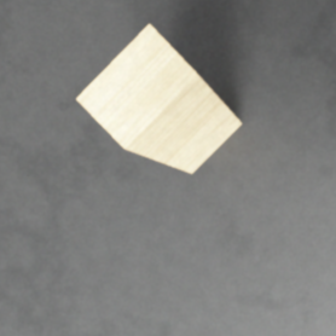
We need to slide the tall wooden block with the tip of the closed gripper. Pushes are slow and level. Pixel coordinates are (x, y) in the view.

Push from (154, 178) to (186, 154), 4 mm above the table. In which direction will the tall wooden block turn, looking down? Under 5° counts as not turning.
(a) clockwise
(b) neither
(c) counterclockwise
c
